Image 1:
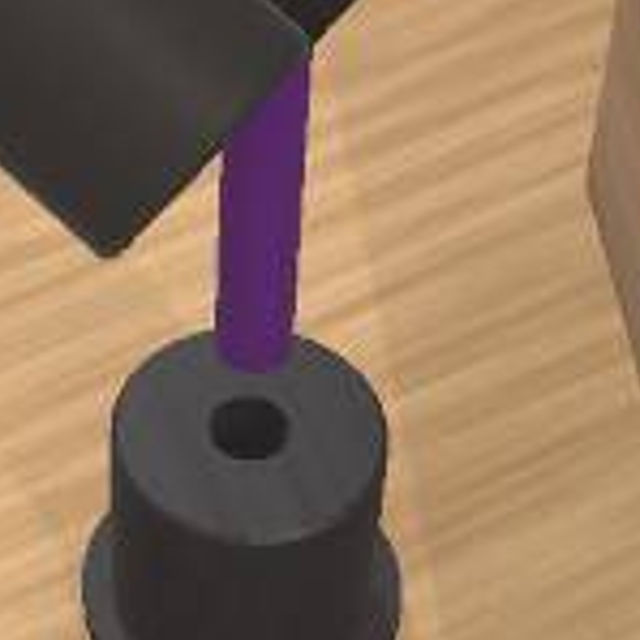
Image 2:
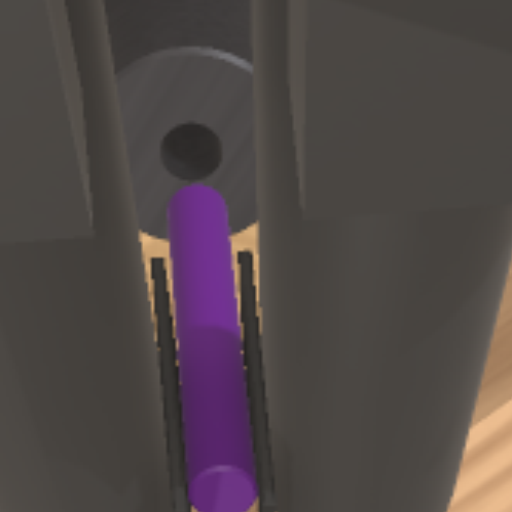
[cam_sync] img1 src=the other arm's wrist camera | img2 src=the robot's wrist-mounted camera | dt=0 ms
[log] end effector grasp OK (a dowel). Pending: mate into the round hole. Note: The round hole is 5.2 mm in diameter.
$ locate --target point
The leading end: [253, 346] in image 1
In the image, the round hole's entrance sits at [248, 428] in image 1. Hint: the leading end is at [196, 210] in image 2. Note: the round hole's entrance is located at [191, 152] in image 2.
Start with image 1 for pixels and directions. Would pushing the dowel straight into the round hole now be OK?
Yes. It's lined up and straight, so slide it straight in.

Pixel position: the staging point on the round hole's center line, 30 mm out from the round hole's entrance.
[266, 98]

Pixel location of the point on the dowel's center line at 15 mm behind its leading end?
[262, 180]

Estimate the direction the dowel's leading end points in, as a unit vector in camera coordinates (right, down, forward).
[0.08, 0.68, 0.73]

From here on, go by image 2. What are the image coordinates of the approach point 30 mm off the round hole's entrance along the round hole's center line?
[212, 385]

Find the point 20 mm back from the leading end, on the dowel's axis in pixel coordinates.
[211, 369]

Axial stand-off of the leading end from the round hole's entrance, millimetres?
8.2 mm

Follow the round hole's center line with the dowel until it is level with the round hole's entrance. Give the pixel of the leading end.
[191, 152]

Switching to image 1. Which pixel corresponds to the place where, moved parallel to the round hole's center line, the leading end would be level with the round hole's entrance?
[249, 428]

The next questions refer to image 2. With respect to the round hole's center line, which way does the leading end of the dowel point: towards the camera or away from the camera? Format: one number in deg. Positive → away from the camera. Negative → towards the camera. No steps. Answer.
0
